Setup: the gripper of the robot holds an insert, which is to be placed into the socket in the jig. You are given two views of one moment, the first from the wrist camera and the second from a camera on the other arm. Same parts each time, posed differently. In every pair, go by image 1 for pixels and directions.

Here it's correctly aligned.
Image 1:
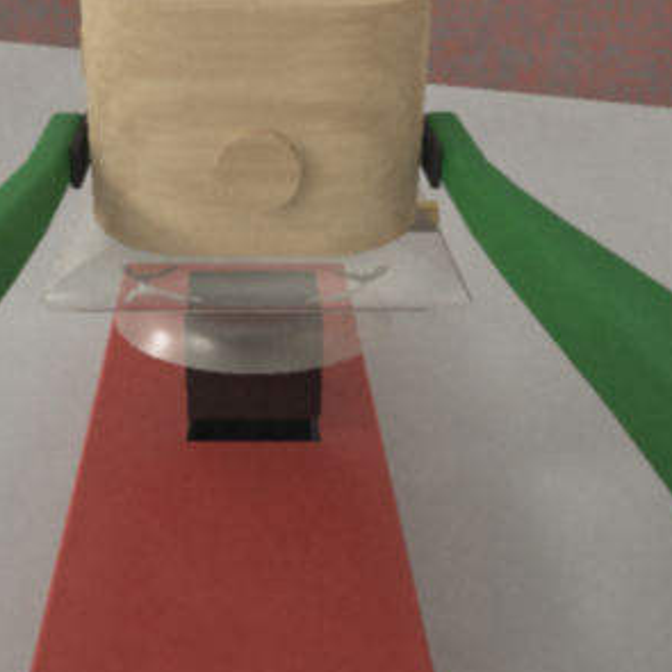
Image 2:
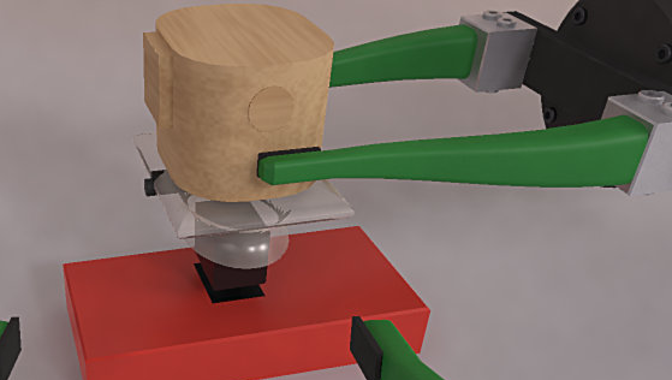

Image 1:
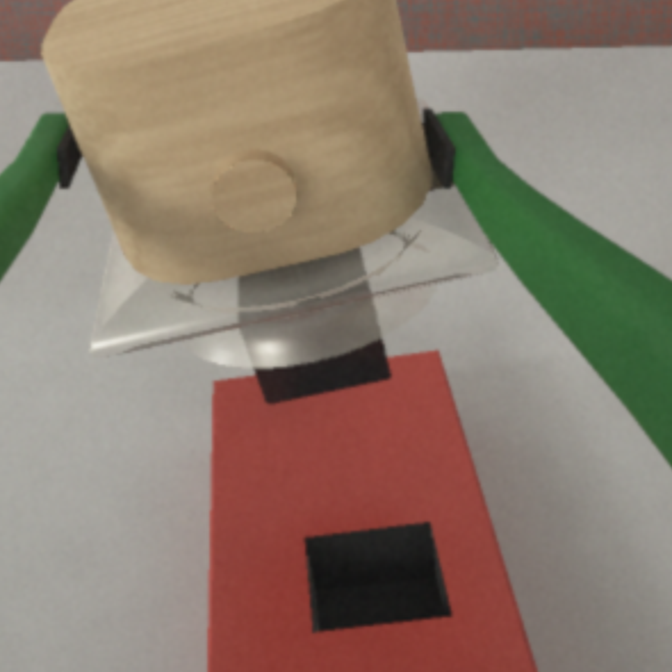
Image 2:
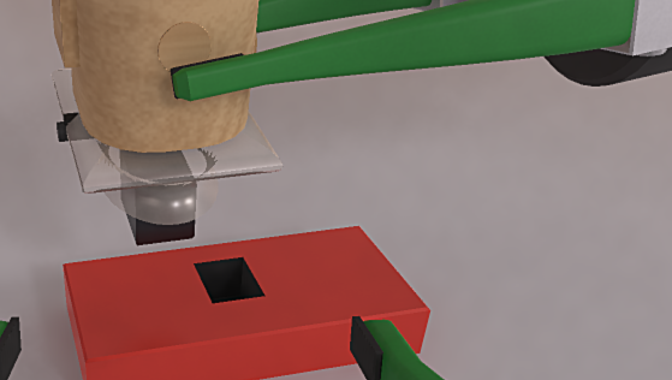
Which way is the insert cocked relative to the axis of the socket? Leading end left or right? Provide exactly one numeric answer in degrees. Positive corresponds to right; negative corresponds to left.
5.7
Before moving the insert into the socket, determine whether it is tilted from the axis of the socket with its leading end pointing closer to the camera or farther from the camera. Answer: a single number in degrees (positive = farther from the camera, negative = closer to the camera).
-0.3
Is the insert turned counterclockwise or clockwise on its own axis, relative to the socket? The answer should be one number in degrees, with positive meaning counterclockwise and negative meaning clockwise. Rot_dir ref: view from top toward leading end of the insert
0.0
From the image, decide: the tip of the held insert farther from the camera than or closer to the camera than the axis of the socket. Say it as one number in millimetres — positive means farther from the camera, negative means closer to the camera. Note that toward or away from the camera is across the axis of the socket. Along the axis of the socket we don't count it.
22.4
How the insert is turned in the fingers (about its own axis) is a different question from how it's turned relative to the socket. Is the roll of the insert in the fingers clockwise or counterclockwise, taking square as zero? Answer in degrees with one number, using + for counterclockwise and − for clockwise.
0.6

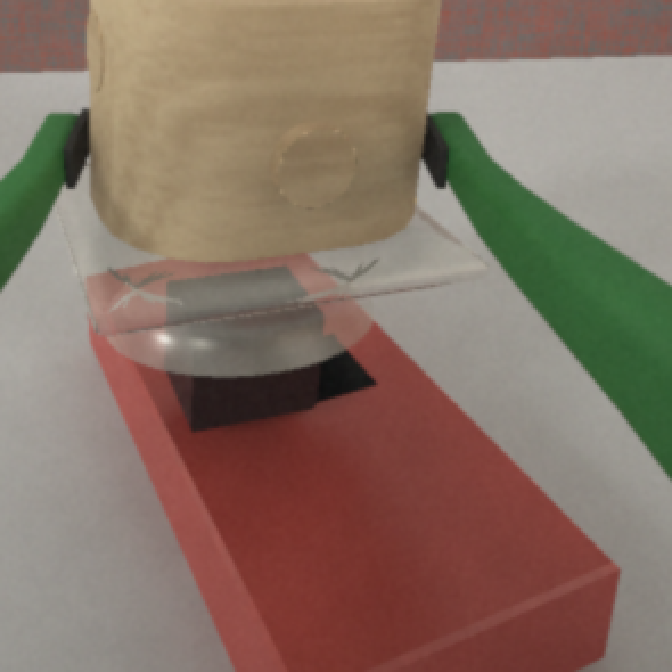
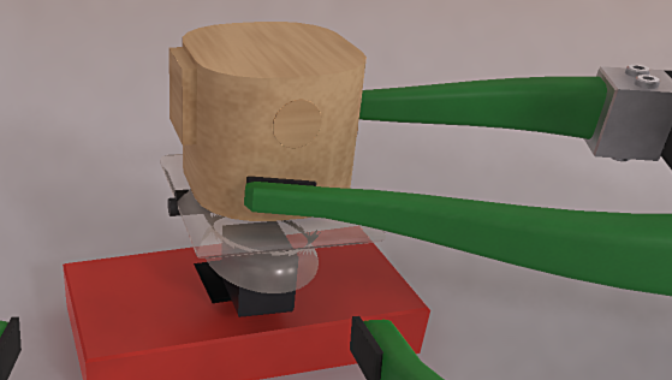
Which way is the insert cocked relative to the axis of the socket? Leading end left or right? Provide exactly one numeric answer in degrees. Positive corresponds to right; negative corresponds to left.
-3.0
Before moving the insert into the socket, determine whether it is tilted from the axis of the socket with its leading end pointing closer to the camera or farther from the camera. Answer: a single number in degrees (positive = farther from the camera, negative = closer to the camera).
-1.4
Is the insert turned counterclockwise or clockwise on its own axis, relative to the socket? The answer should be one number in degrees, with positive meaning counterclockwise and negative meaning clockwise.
-4.0
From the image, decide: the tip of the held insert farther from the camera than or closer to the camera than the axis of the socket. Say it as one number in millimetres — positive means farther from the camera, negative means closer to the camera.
-9.5
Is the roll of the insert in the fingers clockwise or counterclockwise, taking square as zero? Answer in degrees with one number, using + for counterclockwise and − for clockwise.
19.2

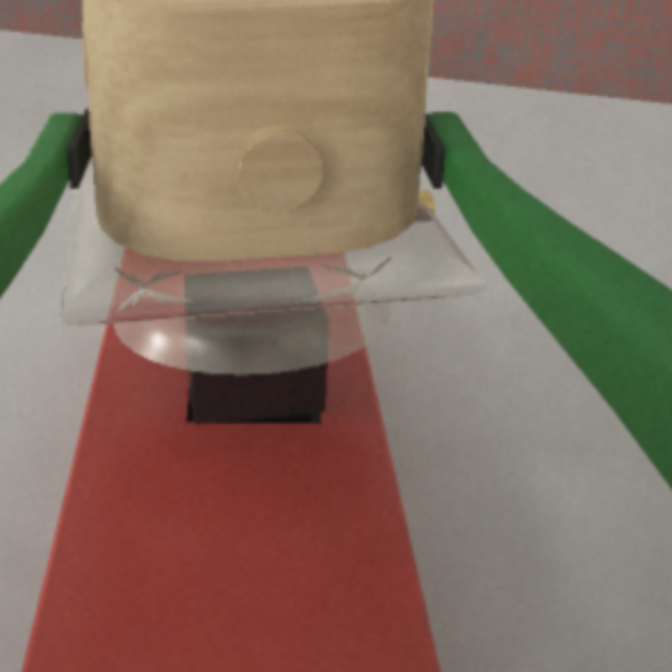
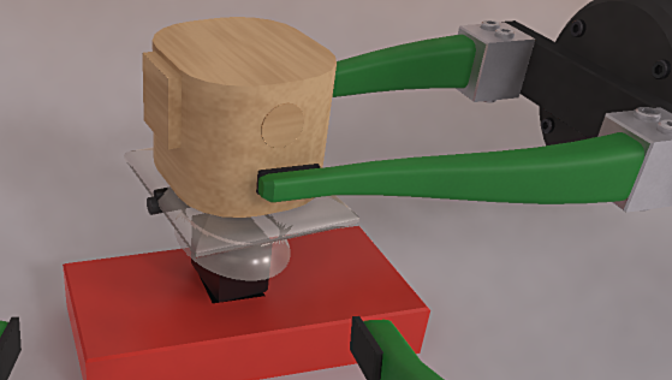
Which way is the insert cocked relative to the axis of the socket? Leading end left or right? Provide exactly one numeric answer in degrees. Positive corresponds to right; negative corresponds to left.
0.8
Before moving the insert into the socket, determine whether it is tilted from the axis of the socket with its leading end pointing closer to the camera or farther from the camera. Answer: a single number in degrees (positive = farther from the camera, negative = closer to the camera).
0.0
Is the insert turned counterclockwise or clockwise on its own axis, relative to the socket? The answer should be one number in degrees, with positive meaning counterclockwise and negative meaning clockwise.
7.4
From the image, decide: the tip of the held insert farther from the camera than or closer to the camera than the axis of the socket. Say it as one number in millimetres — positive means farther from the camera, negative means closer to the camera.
0.0
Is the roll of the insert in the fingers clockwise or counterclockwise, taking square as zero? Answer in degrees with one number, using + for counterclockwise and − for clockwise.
7.4

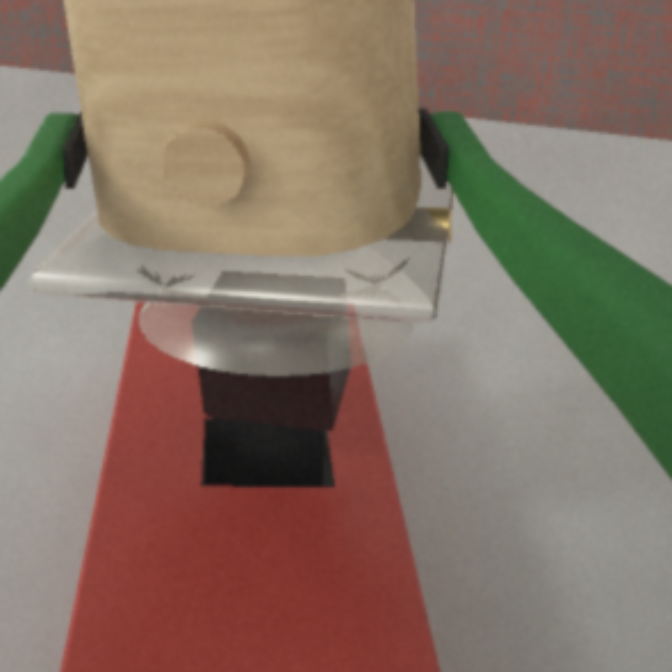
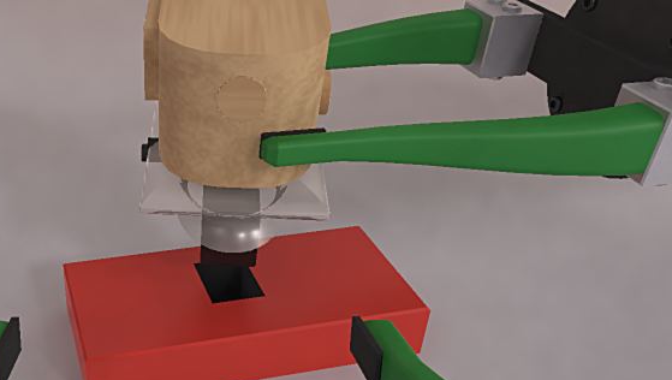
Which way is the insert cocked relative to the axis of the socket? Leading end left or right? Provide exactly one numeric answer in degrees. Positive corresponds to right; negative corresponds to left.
6.1
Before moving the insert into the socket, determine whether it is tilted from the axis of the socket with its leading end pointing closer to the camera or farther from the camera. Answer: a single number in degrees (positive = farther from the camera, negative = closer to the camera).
-0.9
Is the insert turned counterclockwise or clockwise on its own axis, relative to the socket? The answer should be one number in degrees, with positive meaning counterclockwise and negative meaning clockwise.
-16.9
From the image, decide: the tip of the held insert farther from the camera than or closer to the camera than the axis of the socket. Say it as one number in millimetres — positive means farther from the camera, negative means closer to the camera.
0.2
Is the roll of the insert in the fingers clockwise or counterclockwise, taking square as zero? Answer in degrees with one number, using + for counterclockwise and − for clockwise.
-16.9

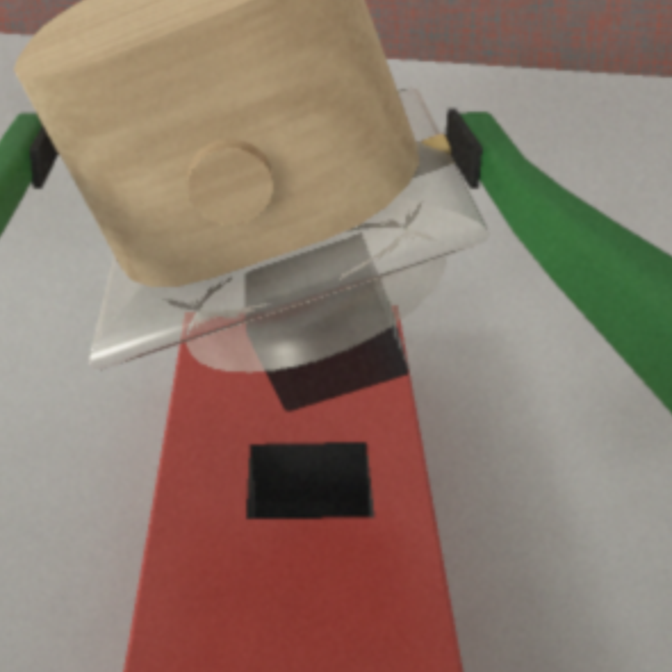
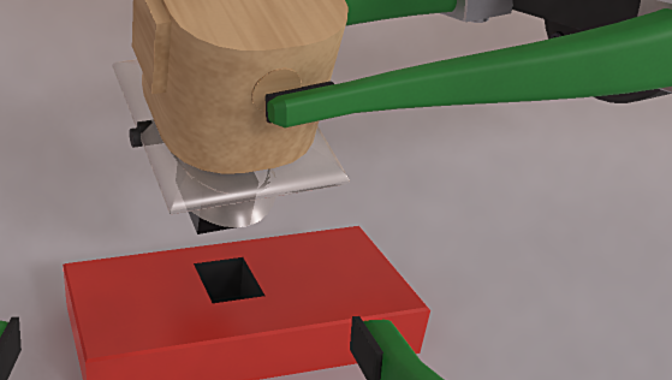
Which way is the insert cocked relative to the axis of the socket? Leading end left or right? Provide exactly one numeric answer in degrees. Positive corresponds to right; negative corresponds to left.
17.3
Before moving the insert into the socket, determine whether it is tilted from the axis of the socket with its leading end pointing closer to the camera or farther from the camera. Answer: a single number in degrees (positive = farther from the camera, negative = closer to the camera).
-0.5
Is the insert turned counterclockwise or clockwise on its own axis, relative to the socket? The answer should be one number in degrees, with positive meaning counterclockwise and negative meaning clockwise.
3.4
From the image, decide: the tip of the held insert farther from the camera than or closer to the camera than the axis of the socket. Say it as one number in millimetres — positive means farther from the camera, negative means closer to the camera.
3.9
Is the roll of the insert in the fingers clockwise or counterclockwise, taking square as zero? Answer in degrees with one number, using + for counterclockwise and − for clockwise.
-0.1
